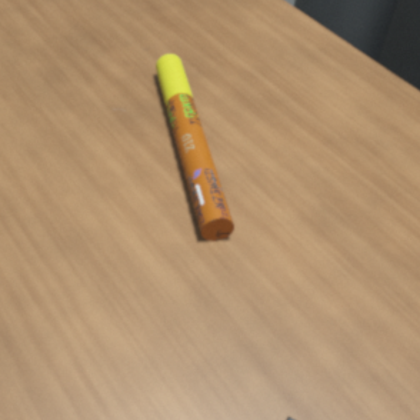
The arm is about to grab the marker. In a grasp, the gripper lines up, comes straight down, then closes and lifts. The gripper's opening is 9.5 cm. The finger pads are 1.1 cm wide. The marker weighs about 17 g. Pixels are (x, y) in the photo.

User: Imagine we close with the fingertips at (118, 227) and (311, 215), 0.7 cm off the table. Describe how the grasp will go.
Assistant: It's held firmly, and lifts cleanly.
